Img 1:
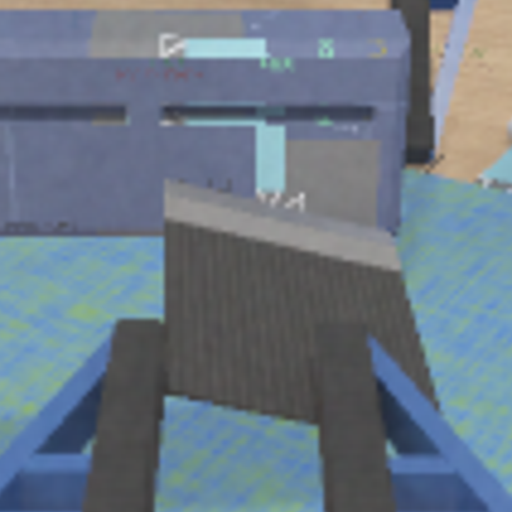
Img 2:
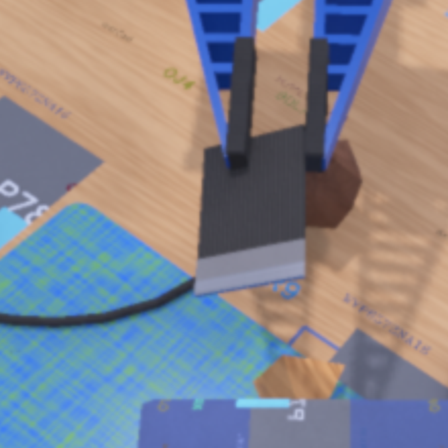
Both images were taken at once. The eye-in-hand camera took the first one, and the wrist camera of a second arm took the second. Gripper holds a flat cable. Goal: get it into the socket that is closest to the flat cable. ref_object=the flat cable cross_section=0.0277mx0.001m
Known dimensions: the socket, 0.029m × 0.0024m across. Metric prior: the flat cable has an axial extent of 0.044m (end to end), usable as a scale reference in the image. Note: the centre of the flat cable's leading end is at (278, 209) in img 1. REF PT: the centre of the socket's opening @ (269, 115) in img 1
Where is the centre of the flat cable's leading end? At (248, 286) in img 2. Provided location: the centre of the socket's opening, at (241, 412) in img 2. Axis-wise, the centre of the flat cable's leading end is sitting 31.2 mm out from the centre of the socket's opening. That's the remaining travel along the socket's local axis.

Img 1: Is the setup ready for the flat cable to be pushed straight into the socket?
No. Tilt the flat cable's rear end 2 degrees closer to the camera, pivoting on its tip. Turn it 15 degrees counterclockwise, as seen from its rear end. Then guide it straight in.
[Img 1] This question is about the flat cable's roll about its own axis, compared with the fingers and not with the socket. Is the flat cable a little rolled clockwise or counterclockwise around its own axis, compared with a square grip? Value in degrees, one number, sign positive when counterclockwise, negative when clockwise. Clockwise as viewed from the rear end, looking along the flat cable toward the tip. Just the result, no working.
-15
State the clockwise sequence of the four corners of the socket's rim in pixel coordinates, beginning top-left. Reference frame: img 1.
(161, 106), (376, 107), (375, 123), (162, 123)
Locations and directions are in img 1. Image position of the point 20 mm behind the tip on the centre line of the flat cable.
(290, 292)
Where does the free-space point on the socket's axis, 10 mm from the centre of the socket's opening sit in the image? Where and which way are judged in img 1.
(271, 142)
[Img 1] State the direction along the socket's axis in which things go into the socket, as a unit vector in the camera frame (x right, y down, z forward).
[-0.03, -0.49, 0.87]
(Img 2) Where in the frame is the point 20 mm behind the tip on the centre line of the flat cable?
(251, 216)
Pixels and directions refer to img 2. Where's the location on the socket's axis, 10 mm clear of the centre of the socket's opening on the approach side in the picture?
(244, 370)
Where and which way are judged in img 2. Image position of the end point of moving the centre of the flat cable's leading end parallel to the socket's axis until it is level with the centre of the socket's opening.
(242, 412)
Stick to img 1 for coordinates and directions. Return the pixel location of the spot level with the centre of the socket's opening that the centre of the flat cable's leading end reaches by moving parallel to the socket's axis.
(269, 115)
